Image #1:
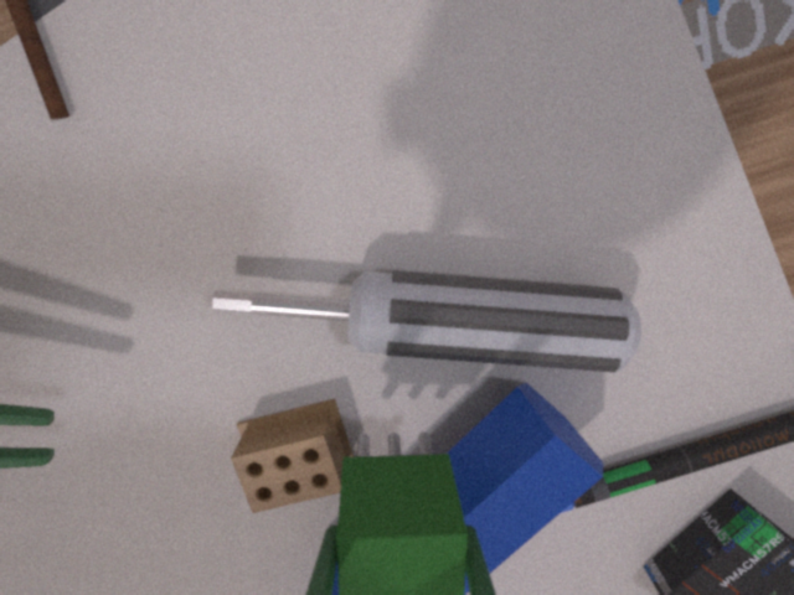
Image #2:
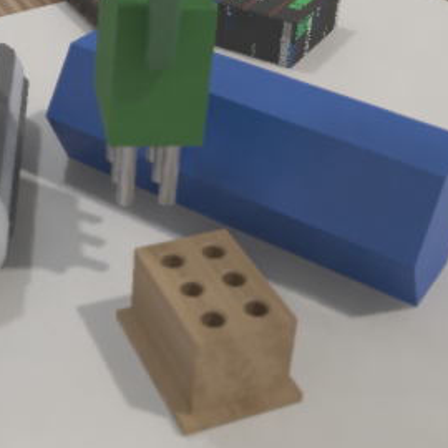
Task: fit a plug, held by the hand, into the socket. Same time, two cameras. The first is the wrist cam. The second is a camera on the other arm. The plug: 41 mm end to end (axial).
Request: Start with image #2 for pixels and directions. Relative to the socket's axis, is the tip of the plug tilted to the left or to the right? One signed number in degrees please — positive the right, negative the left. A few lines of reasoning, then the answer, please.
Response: Tip at [139, 179]
20 mm back along its center line: [147, 86]
If it were straight, that would be at [145, 88]
The difference has a component of 2.3 px to the right
At about 5.39 px/mm, that's 2.3 / 5.39 = 0.4 mm
Its back end leans asin(0.4 / 20) = 1° that way, so its tip points to the left
=> -1

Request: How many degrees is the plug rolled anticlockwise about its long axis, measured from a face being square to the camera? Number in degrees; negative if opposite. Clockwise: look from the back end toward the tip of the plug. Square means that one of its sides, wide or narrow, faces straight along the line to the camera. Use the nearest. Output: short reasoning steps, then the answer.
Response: Across its tip, its midline runs from [113, 179] to [165, 178]
Square to the camera, that would run from [113, 176] to [165, 181]
So it's rolled about 11° anticlockwise
=> 11

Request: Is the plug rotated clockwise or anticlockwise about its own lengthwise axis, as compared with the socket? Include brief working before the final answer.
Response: Across its tip, its midline runs from [113, 179] to [165, 178]
Matched to the socket, that would run from [115, 182] to [163, 175]
So it's rolled about 15° clockwise
=> Clockwise

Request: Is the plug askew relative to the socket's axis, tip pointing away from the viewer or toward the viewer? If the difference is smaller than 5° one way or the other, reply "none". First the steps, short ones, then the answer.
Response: If it were straight, the plug would be seen about 57° from end-on
It's seen about 59° from end-on
Its back end leans 59 - 57 = 2° away from the viewer, so its tip points toward the viewer
=> none

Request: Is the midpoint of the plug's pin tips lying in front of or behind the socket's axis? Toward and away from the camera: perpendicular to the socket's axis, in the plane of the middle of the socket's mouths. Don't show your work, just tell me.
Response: Behind

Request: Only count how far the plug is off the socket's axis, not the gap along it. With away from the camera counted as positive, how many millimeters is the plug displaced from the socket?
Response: 26.5 mm
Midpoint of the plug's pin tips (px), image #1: [393, 450]
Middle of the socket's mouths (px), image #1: [287, 475]
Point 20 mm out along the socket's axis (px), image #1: [272, 525]
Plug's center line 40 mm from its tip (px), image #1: [402, 569]
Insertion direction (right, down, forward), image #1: [-0.02, -0.28, 0.96]
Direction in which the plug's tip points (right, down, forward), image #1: [-0.05, -0.31, 0.95]
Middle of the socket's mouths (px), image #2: [212, 282]
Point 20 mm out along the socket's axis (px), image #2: [223, 184]
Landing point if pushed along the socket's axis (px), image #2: [138, 188]
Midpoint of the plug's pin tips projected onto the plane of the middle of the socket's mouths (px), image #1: [393, 446]

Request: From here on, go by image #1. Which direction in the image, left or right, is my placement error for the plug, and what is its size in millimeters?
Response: Right, 27.2 mm

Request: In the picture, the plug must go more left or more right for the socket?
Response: More left
